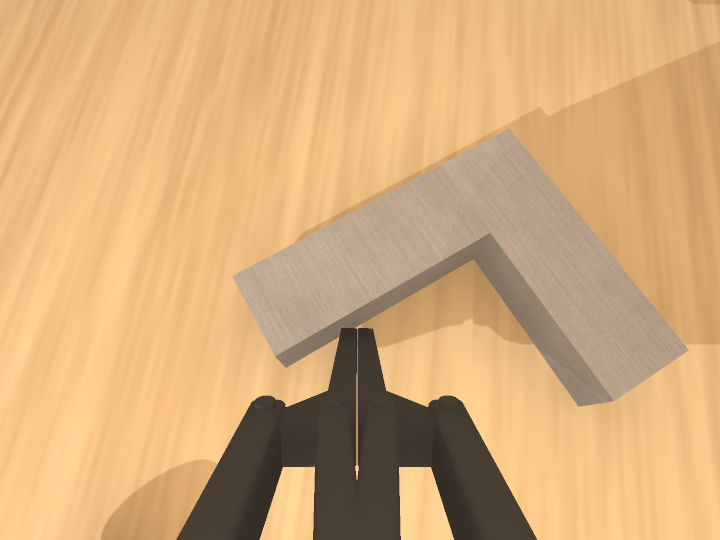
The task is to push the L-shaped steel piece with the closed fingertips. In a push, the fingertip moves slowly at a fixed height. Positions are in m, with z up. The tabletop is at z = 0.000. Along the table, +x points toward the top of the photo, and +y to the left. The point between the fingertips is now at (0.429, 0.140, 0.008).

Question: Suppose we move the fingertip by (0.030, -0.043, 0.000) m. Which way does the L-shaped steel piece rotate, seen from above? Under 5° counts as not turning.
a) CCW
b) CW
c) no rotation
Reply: c

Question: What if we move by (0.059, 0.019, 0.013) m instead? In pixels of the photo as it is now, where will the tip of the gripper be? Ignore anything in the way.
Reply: (302, 164)

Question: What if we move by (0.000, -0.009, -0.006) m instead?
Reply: (385, 347)

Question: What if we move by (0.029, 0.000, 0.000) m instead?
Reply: (357, 259)

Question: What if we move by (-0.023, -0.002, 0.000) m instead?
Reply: (364, 418)

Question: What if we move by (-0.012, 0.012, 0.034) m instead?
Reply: (309, 365)

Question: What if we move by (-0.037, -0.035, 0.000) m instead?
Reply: (475, 466)
